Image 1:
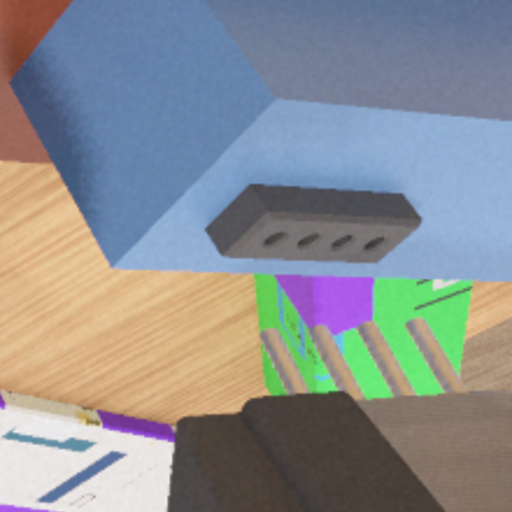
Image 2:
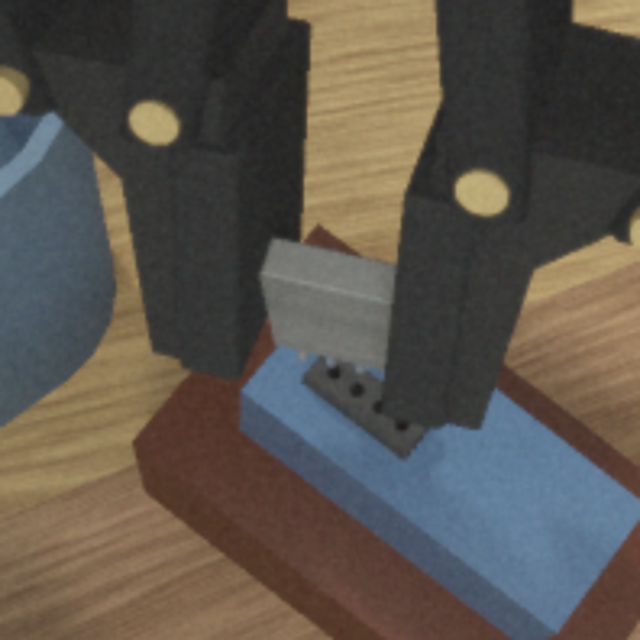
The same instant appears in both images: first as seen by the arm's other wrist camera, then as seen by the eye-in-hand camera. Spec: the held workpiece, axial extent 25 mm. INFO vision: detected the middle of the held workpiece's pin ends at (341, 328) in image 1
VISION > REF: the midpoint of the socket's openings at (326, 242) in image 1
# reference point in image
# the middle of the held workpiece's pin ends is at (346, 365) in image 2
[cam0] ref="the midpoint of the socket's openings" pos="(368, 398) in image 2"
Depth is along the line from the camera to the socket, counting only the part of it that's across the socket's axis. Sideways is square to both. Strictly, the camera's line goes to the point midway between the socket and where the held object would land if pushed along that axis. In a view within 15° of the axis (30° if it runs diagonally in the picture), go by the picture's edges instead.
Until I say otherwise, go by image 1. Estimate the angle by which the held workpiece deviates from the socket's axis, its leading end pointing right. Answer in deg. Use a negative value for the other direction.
5
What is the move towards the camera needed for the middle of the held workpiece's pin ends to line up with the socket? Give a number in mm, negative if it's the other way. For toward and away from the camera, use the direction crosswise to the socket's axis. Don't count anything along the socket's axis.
-2.9
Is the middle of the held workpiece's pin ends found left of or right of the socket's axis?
Left
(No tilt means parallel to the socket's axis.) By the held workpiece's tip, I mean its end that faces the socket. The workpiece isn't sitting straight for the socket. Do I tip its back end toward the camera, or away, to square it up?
Away
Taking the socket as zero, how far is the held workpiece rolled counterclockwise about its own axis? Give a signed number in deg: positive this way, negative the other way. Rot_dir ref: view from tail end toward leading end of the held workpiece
22
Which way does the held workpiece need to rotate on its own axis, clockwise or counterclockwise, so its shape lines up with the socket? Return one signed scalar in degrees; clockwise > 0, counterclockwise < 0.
22
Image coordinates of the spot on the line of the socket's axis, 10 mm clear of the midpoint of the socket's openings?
(410, 362)
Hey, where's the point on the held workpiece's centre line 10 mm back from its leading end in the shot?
(415, 462)
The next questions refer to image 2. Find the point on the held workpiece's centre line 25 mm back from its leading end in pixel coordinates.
(336, 270)
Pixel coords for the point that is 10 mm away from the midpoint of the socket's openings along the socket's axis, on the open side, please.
(376, 374)
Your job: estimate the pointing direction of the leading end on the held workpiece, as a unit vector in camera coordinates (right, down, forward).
[-0.01, 0.28, 0.96]
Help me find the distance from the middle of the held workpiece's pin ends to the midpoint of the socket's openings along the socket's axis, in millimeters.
7.0 mm
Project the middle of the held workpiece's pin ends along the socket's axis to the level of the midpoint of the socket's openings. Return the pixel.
(341, 382)
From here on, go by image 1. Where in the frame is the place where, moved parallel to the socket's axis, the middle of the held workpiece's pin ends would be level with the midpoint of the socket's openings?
(285, 244)
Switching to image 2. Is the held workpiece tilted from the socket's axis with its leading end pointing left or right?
Right
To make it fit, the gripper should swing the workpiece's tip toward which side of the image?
Left
